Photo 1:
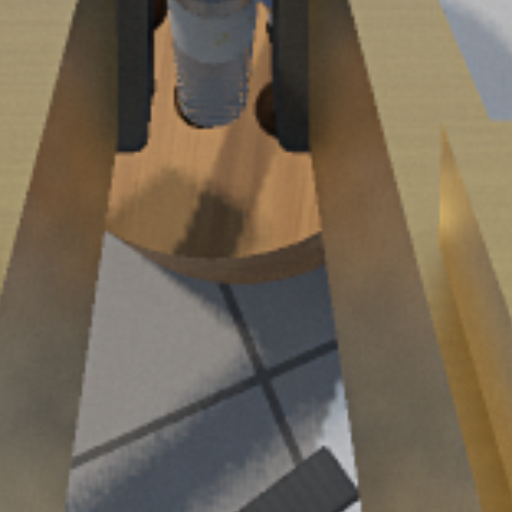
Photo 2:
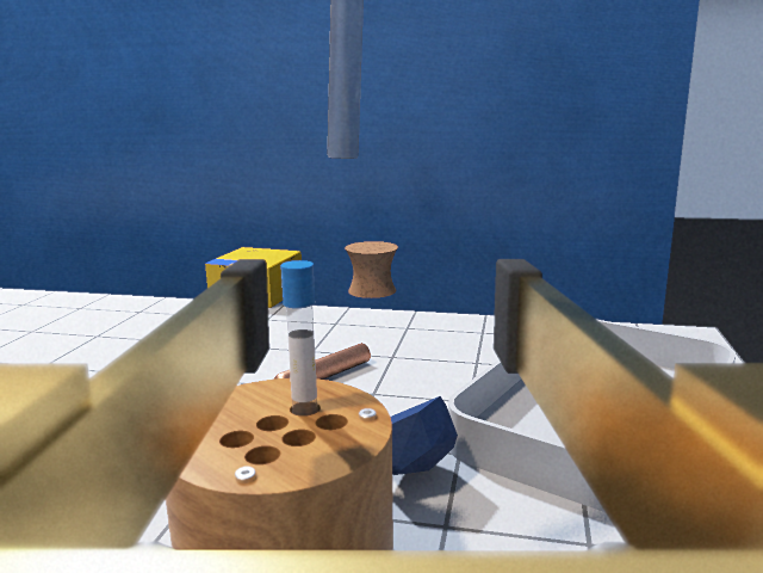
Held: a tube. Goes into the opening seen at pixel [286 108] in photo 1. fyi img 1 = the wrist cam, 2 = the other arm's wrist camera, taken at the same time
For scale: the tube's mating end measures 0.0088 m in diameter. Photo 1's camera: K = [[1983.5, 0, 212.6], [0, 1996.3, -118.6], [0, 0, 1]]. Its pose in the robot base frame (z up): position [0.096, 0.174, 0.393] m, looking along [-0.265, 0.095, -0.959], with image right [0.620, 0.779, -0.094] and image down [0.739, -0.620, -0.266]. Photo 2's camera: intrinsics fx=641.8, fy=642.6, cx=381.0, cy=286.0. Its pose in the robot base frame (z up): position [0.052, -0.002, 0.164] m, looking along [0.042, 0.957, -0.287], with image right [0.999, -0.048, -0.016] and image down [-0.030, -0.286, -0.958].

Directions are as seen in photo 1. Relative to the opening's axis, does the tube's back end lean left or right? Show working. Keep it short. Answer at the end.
Leading end at (213, 93)
50 mm back along its center line: (213, 14)
If it were straight, that would be at (166, 12)
The difference has a component of 46.0 px right
At about 9.81 px/mm, that's 46.0 / 9.81 = 4.7 mm
Its back end leans asin(4.7 / 50) = 5° that way, so its leading end points left
Answer: Right

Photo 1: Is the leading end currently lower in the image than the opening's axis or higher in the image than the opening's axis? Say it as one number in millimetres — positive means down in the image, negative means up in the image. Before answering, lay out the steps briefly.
Leading end at (213, 93), opening at (286, 108)
Gap along the axis ≈ 88.1 mm
Pushed straight in, it lands at (262, 180)
Its miss has a component of 71.5 px down in the image
Scale that way ≈ 5.95 px/mm
Offset = 71.5 / 5.95 = 12.0 mm
Answer: 12.0
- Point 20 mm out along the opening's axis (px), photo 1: (279, 88)
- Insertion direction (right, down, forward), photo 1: [0.09, 0.27, 0.96]
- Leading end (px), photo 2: (342, 158)
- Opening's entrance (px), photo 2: (331, 421)
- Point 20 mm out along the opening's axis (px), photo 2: (329, 367)
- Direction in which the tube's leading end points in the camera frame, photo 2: [-0.04, 0.98, 0.22]
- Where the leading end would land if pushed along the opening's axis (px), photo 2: (352, 437)
